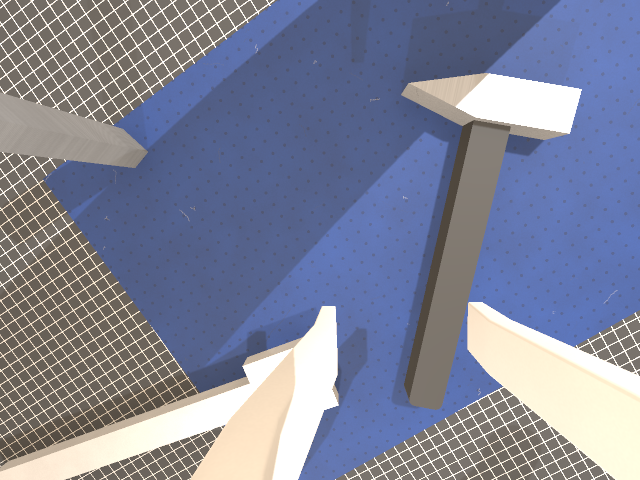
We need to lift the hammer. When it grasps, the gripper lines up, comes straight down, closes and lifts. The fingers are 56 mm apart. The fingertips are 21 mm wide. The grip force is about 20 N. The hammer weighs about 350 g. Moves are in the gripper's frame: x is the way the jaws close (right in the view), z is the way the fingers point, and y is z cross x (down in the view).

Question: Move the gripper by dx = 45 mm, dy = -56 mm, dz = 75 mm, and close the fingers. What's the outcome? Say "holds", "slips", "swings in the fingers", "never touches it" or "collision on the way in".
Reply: holds

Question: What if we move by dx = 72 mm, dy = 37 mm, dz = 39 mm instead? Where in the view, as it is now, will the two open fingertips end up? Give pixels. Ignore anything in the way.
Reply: (470, 362) and (576, 360)

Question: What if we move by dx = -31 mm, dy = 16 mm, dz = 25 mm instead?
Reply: (277, 341) and (386, 338)
